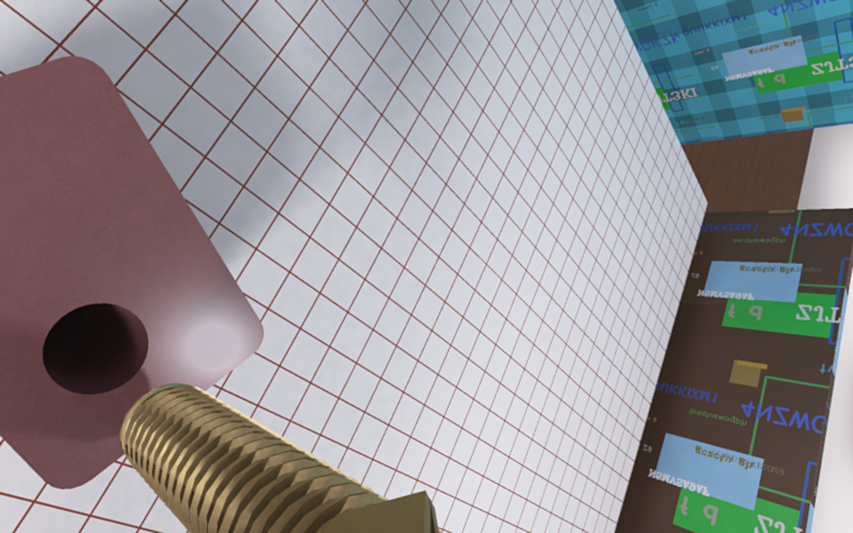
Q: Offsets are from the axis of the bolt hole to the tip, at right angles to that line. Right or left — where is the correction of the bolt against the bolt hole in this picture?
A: Left

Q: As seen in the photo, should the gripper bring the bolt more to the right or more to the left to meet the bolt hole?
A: It should bring it more to the left.

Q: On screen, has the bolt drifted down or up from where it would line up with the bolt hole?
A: Down
